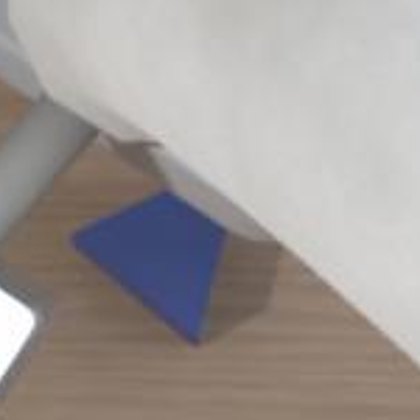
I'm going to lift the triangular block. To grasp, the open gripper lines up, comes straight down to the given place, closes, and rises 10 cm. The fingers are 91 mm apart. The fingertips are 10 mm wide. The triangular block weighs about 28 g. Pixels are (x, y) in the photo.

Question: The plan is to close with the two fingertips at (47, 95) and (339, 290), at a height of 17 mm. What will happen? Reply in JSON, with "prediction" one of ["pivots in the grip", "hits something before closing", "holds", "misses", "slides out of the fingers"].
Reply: {"prediction": "holds"}
